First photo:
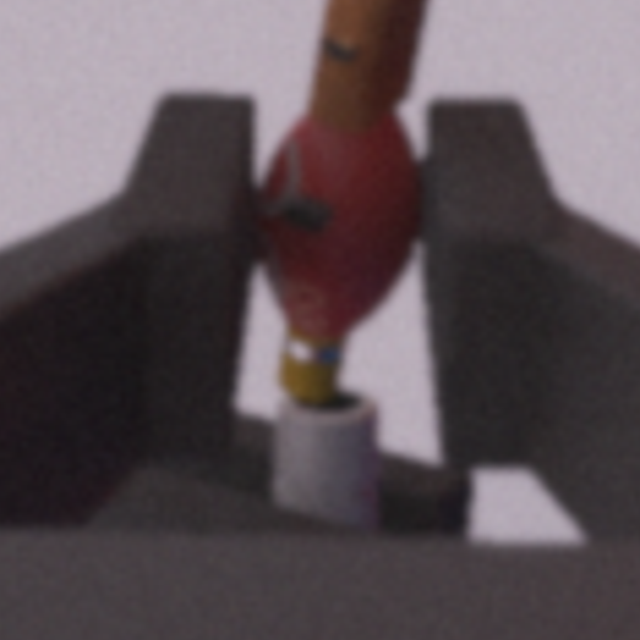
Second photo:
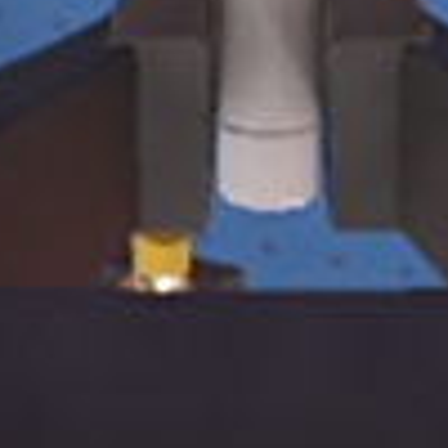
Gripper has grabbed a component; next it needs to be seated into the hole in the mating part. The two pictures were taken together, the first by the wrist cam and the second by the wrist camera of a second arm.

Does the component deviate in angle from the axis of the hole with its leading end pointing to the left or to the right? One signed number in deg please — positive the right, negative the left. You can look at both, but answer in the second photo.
5

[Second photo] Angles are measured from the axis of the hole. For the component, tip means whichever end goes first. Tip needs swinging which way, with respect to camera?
Away from the camera.

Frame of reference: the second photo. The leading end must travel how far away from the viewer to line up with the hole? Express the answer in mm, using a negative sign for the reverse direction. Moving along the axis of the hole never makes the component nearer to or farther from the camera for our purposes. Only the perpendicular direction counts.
-4.0
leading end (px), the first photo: [307, 385]
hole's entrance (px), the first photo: [328, 401]
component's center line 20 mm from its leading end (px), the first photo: [350, 155]
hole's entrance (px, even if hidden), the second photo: [267, 194]
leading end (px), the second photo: [163, 232]
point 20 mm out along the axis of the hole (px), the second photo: [266, 394]
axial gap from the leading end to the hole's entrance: 5.0 mm
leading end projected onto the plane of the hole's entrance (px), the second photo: [162, 182]
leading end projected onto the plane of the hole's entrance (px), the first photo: [306, 444]

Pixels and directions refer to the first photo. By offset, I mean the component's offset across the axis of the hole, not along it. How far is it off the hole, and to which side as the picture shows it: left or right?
1.8 mm to the left

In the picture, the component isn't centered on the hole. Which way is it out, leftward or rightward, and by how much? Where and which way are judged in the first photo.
Leftward, 1.8 mm
